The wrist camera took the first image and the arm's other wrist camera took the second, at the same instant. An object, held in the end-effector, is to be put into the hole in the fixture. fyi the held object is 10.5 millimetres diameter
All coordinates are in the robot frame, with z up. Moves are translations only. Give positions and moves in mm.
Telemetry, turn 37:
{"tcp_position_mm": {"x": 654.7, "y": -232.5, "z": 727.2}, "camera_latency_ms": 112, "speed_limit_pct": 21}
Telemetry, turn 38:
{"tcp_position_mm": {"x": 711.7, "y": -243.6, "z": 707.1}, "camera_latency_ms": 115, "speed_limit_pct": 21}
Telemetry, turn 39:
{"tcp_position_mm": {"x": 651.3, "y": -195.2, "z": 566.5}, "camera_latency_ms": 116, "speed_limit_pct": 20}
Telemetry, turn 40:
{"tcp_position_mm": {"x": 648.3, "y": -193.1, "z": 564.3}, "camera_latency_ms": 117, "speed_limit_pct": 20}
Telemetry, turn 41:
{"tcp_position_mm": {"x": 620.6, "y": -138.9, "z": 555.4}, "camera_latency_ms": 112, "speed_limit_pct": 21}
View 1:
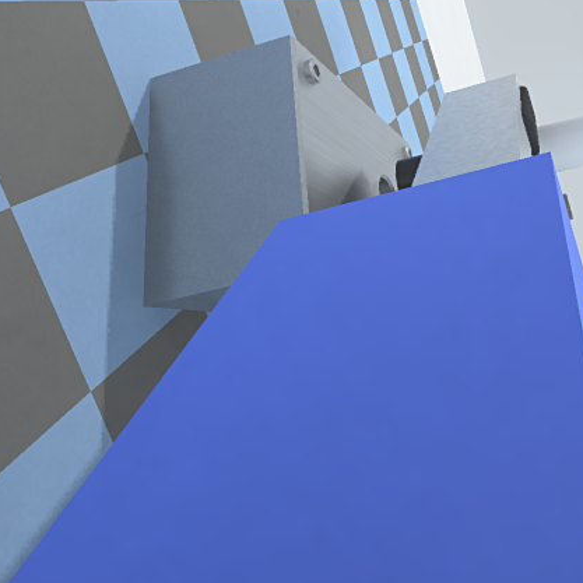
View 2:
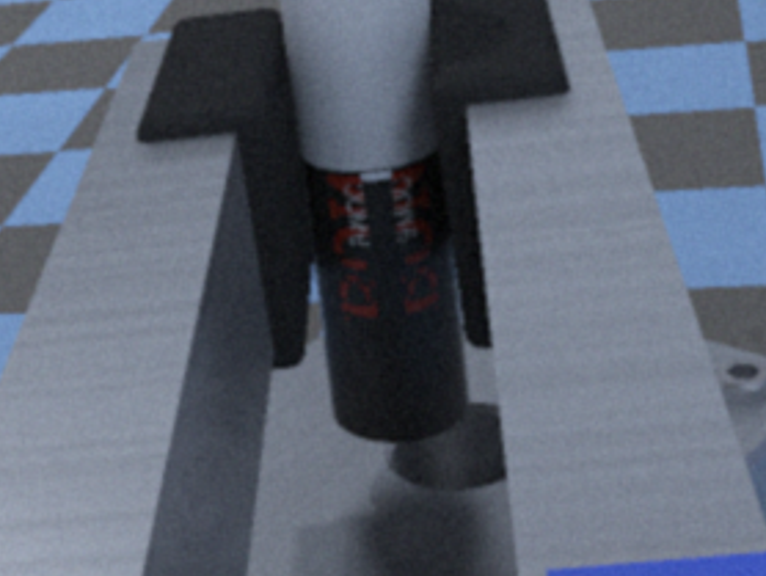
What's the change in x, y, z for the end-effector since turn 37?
{"x": -34.1, "y": 93.6, "z": -171.8}
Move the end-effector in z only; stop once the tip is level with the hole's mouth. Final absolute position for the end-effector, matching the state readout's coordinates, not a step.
{"x": 620.6, "y": -138.9, "z": 550.5}
